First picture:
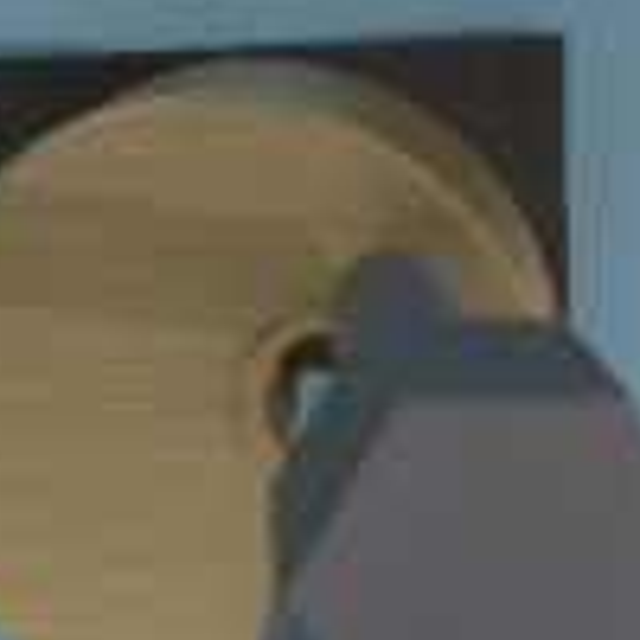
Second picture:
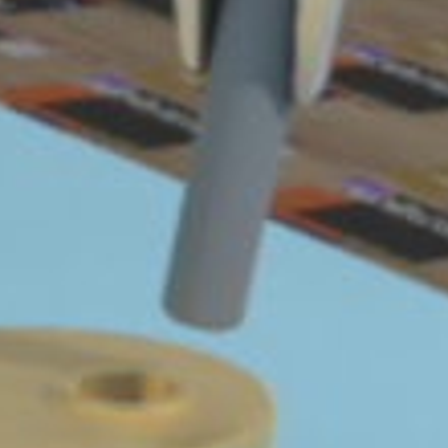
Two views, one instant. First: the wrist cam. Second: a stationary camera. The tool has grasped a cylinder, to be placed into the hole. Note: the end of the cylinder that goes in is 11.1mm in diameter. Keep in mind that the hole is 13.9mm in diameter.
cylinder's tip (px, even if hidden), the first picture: (391, 309)
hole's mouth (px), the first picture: (336, 403)
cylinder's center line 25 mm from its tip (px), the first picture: (419, 377)
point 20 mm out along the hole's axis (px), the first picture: (307, 477)
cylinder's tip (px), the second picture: (200, 319)
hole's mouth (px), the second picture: (123, 387)
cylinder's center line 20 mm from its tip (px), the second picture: (232, 172)
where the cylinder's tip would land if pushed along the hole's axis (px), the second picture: (198, 372)
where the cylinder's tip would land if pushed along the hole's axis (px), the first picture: (398, 289)

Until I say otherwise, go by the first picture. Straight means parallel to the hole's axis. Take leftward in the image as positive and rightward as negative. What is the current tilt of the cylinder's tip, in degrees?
8°

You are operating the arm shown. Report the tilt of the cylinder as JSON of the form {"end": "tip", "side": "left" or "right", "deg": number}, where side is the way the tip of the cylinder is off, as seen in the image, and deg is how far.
{"end": "tip", "side": "left", "deg": 8}

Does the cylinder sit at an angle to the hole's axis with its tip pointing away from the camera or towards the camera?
away

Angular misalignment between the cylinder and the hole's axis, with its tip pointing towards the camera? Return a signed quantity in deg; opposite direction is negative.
-6

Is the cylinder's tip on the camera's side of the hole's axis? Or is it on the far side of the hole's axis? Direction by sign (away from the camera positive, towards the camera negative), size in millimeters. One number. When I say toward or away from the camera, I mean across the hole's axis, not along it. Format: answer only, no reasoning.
-12.3

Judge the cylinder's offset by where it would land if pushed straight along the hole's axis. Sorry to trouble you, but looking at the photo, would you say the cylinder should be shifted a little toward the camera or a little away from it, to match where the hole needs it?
away

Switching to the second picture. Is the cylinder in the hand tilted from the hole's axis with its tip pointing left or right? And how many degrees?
10° left
